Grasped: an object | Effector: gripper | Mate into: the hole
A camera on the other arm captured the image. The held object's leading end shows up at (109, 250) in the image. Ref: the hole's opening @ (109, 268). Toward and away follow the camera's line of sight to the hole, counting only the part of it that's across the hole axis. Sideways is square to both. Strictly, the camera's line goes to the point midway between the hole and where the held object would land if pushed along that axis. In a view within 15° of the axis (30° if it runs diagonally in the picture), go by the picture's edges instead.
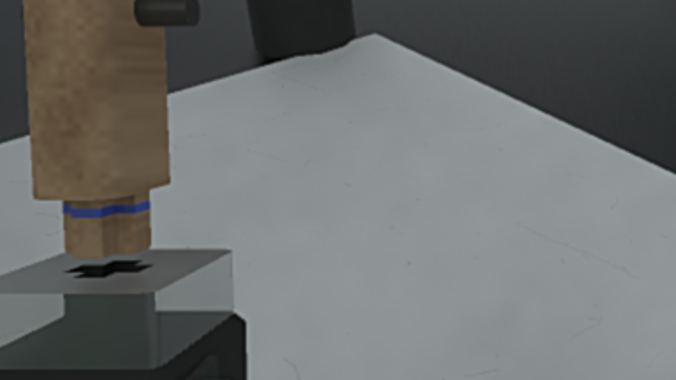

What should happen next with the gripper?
It's lined up and straight, so guide it straight in.
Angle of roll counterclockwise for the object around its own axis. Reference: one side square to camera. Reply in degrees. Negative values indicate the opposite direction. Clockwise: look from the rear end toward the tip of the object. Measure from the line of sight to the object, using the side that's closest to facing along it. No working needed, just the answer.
-30
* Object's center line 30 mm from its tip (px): (98, 7)
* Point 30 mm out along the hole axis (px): (99, 25)
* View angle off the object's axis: 79 degrees
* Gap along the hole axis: 2.3 mm
